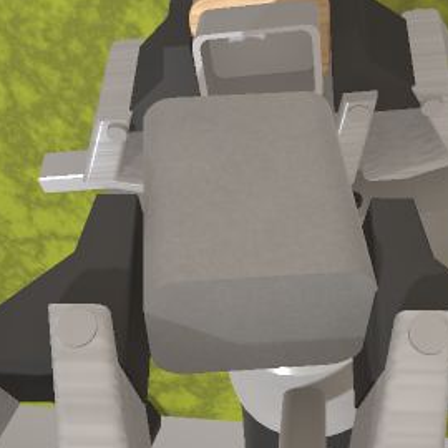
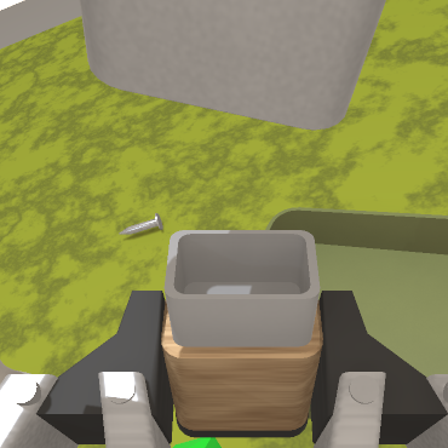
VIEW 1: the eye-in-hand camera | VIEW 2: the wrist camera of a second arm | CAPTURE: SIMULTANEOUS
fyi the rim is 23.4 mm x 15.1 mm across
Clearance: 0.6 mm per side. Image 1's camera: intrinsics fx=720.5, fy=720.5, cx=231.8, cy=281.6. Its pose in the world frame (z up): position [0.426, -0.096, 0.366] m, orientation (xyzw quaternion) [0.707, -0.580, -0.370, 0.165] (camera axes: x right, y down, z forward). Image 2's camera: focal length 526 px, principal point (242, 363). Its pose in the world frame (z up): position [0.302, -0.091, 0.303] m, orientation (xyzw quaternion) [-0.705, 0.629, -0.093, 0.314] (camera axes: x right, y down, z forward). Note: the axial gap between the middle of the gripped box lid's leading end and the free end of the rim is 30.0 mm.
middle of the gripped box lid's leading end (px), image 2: (227, 53)
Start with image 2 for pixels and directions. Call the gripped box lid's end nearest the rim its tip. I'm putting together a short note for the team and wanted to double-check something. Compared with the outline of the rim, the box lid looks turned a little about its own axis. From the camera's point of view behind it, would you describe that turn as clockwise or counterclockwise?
Clockwise
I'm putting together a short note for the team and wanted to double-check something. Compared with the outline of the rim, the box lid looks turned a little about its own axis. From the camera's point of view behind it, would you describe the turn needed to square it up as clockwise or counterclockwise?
Counterclockwise
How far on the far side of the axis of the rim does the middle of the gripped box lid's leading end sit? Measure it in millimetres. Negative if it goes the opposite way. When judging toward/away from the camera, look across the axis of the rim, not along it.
2.2
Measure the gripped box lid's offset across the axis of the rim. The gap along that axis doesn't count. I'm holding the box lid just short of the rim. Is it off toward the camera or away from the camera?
It's off away from the camera.
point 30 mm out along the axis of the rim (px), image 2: (242, 62)
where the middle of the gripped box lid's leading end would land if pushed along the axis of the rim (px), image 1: (248, 59)
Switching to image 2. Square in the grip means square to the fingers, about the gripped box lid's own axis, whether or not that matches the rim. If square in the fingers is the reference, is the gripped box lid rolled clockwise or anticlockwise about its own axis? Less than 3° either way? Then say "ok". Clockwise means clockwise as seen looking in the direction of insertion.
ok
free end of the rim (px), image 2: (242, 262)
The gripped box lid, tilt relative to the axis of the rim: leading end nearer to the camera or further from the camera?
further
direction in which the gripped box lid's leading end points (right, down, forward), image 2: [-0.13, 0.44, 0.89]
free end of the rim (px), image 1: (258, 69)
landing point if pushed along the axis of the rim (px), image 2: (231, 253)
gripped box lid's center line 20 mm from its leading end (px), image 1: (249, 241)
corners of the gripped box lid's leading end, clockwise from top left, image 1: (140, 97), (333, 88), (320, 188), (152, 197)
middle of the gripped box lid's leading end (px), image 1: (237, 146)
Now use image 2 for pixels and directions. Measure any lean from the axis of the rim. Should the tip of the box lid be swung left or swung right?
It should be swung right.
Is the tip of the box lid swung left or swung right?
It's swung left.
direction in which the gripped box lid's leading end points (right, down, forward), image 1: [-0.08, -0.77, 0.63]
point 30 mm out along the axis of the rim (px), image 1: (249, 157)
